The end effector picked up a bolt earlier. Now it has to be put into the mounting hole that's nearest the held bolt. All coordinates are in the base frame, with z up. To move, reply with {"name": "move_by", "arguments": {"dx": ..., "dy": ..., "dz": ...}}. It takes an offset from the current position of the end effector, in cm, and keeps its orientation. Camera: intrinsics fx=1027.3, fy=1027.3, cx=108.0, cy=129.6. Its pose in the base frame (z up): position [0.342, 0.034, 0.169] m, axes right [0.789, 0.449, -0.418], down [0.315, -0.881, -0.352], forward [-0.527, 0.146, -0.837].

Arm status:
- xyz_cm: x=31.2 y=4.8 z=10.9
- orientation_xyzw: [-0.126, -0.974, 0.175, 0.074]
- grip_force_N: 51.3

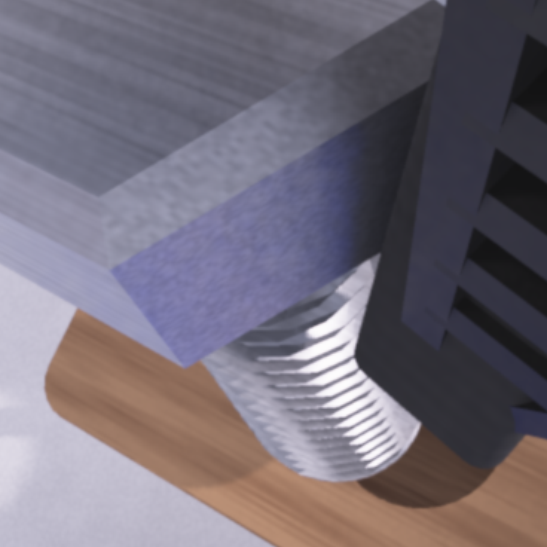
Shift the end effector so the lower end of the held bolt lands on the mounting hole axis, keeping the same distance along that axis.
{"name": "move_by", "arguments": {"dx": 0.7, "dy": 0.2, "dz": 0.0}}
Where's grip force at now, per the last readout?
51.3 N
